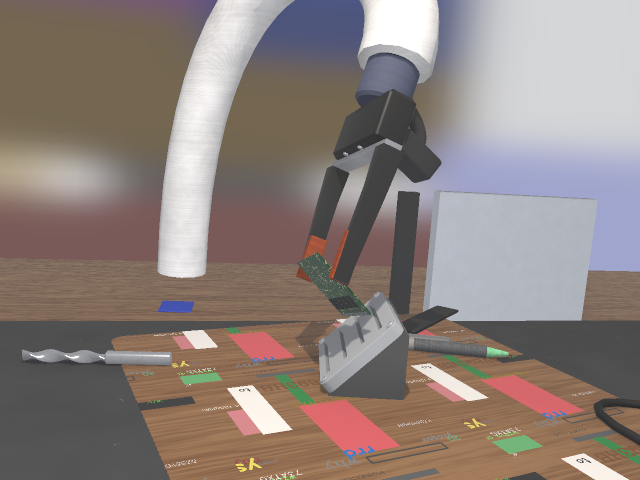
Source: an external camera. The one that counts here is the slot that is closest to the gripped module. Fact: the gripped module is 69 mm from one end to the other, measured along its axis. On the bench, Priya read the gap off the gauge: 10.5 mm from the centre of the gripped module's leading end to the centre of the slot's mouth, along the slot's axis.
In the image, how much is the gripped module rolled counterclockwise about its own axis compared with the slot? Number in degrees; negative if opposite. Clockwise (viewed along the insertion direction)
21.3
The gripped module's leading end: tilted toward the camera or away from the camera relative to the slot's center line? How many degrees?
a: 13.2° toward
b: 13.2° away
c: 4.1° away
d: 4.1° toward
d
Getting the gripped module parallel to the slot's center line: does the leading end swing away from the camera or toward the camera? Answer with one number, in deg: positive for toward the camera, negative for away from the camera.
-4.1
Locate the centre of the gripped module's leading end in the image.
[356, 315]
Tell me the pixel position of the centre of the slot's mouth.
[358, 328]
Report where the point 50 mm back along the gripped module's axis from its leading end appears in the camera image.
[319, 273]
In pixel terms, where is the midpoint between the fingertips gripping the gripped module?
[320, 280]
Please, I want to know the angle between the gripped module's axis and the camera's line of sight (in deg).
79.0°
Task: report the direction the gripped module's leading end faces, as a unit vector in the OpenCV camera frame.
[0.66, 0.75, 0.06]
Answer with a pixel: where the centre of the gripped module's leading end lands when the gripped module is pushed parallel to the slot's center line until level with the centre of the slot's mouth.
[364, 323]
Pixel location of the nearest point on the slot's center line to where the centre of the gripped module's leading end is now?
[351, 319]
